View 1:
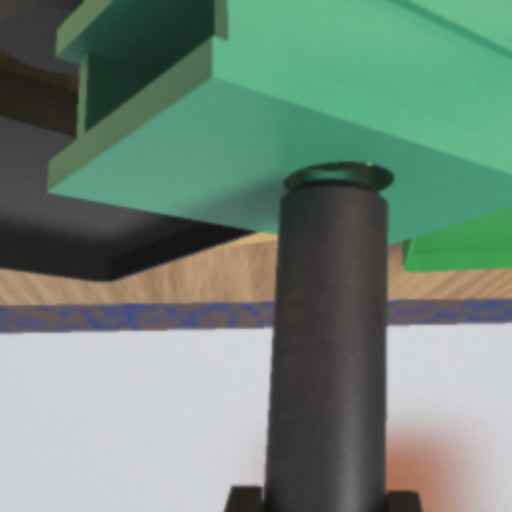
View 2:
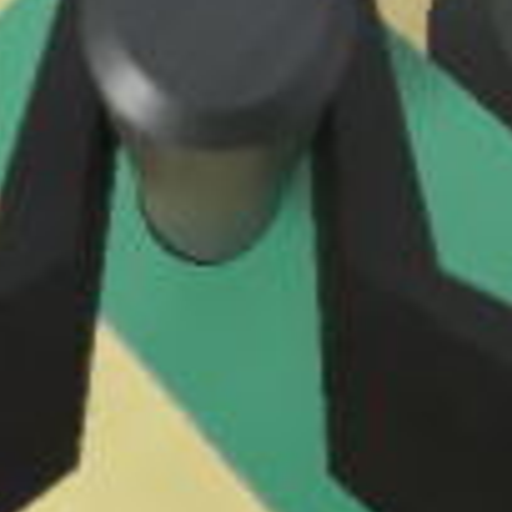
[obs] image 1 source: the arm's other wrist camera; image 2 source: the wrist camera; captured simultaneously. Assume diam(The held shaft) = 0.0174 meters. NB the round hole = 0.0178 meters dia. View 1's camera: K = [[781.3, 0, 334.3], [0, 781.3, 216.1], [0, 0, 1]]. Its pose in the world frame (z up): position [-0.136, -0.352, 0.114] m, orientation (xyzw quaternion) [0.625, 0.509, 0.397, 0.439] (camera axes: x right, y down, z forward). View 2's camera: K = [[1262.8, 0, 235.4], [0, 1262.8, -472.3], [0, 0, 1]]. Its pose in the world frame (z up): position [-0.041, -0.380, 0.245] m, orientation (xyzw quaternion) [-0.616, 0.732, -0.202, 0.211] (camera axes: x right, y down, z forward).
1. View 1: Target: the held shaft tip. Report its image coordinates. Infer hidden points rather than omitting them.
(334, 193)

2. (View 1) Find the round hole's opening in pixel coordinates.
(339, 182)

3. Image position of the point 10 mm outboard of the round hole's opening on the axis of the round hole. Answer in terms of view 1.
(342, 241)

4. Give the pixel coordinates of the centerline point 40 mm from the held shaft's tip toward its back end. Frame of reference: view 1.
(326, 453)

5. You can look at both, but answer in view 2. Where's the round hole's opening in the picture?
(207, 182)

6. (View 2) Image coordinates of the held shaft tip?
(213, 180)

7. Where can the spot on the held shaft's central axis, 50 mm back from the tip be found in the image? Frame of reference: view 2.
(215, 110)

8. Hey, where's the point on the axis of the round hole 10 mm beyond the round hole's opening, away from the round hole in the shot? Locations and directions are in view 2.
(200, 172)

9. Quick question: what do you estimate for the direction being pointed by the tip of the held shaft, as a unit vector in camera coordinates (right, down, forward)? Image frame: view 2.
[-0.02, 0.55, 0.83]

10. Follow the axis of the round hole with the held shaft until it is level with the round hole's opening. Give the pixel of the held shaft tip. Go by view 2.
(214, 182)

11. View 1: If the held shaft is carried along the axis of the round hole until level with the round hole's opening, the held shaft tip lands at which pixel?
(334, 182)

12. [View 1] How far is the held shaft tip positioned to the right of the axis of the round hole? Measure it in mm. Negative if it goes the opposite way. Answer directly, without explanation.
-1
